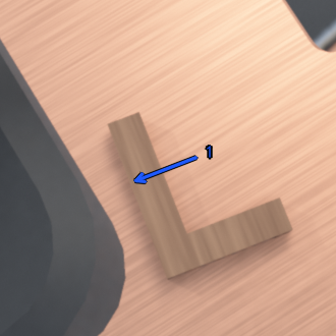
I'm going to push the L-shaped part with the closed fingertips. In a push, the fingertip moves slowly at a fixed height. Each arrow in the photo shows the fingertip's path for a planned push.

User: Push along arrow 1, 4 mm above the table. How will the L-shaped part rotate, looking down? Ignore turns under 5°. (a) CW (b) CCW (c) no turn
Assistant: b
